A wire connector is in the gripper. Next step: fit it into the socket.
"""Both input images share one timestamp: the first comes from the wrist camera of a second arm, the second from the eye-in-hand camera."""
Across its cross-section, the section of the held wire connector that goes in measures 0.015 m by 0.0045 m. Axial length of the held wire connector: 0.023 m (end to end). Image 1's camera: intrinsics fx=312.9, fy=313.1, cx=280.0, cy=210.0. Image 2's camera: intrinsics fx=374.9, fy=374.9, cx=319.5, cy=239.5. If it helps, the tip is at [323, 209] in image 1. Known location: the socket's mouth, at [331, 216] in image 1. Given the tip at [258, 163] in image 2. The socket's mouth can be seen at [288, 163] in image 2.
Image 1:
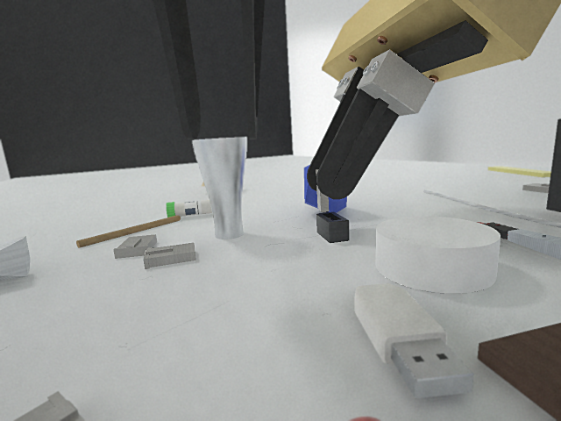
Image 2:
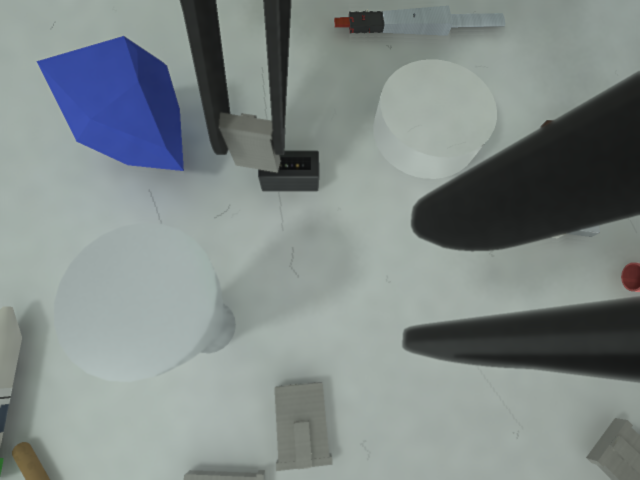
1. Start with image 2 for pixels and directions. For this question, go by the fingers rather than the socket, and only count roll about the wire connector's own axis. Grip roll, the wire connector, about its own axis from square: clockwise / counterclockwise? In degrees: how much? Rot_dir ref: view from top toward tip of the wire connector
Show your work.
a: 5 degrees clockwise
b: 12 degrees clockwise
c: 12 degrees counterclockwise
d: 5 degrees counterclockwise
Across its tip, its midline runs from [237, 160] to [279, 167]
Square in the fingers, that would run from [236, 164] to [279, 163]
So it's rolled about 12° clockwise
So: b
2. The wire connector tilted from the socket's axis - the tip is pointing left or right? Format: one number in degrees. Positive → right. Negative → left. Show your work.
Tip at [258, 163]
20 mm back along its center line: [247, 129]
If it were straight, that would be at [249, 129]
The difference has a component of 2.5 px left
At about 3.37 px/mm, that's 2.5 / 3.37 = 0.7 mm
Its top leans asin(0.7 / 20) = 2° that way, so its tip points right
So: +2
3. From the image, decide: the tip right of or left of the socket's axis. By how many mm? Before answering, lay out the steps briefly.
Tip at [258, 163], socket at [288, 163]
Gap along the axis ≈ 1.8 mm
Pushed straight in, it lands at [258, 166]
Its miss has a component of 30.0 px left
Scale that way ≈ 2.82 px/mm
Offset = 30.0 / 2.82 = 10.6 mm
So: 10.6 mm left
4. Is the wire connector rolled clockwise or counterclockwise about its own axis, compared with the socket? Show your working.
Across its tip, its midline runs from [237, 160] to [279, 167]
Matched to the socket, that would run from [236, 164] to [279, 163]
So it's rolled about 12° clockwise
So: clockwise
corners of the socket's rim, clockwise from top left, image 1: [322, 214], [331, 213], [341, 219], [332, 220]
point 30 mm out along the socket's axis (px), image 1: [330, 161]
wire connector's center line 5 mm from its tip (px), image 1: [322, 201]
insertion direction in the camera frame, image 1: [0.06, 0.97, 0.22]
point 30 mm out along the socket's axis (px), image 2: [283, 108]
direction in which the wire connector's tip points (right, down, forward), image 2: [0.01, 0.32, 0.95]
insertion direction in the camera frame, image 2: [-0.03, 0.32, 0.95]
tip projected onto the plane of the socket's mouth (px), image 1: [323, 212]
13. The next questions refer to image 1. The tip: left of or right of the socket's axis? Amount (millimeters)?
4.7 mm left
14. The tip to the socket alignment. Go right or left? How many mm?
4.7 mm right
